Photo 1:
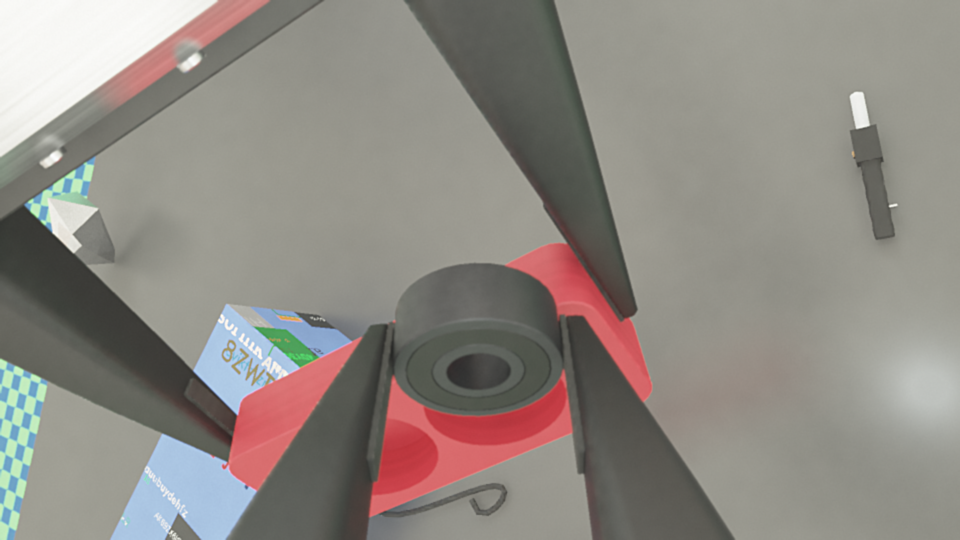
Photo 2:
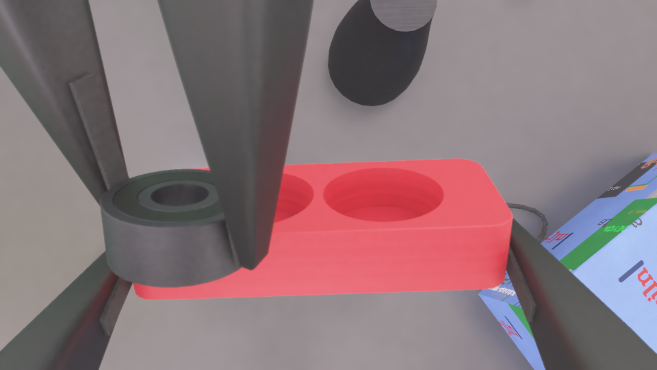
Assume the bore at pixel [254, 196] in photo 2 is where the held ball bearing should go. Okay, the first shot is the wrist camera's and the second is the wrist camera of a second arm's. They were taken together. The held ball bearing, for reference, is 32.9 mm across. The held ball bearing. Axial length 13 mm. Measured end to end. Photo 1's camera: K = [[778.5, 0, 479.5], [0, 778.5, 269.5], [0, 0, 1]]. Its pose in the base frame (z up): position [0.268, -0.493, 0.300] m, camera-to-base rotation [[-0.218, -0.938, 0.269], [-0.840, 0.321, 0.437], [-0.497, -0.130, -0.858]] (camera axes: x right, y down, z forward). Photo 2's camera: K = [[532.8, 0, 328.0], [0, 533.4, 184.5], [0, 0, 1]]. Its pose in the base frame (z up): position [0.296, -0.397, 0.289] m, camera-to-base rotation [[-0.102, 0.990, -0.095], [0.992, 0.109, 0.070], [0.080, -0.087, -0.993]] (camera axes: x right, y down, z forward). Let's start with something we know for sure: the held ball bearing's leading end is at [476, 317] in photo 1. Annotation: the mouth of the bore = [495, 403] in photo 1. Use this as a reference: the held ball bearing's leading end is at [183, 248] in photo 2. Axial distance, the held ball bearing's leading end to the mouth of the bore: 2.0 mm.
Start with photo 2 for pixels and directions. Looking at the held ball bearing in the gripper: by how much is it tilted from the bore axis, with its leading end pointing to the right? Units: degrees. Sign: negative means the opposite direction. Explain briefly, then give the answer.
Leading end at [183, 248]
10 mm back along its center line: [181, 208]
If it were straight, that would be at [176, 210]
The difference has a component of 4.8 px to the right
At about 4.65 px/mm, that's 4.8 / 4.65 = 1.0 mm
Its rear end leans asin(1.0 / 10) = 6° that way, so its leading end points to the left
So: -6
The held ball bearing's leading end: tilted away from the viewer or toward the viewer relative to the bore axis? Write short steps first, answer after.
If it were straight, the held ball bearing would be seen about 60° from end-on
It's seen about 62° from end-on
Its rear end leans 62 - 60 = 2° away from the viewer, so its leading end points toward the viewer
So: Toward
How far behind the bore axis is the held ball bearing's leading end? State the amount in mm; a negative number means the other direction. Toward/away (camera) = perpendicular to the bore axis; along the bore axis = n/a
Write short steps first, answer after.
Photo 2: leading end at [183, 248], bore at [254, 196]
Photo 1: leading end at [476, 317], bore at [495, 403]
Let g be the gap along the axis, d the offset away from photo 2's camera, and s the offset to the right in photo 2
s ≈ -19.3 mm
In photo 2 it looks -9.9 mm out along the axis: 0.9 g + 0.44 d + 0.03 s = -9.9
In photo 1 it looks -1.9 mm across the axis (right is positive): 0.66 d - 0.75 s = -1.9
Solving: g = 1.8 mm, d = -24.8 mm
So: -24.8
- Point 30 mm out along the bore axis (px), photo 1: [508, 520]
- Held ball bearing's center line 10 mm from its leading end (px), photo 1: [478, 357]
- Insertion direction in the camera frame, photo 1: [-0.08, -0.67, 0.74]
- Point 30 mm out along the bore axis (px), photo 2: [242, 92]
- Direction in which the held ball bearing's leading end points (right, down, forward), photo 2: [-0.05, 0.93, 0.37]
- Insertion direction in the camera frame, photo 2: [0.04, 0.90, 0.43]
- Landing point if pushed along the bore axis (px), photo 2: [184, 255]
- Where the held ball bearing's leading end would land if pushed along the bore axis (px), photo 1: [475, 310]
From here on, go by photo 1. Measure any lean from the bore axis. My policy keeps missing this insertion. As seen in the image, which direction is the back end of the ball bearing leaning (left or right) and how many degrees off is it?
Left, 3 degrees
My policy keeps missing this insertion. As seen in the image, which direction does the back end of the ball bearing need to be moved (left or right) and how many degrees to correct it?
Right, 3 degrees
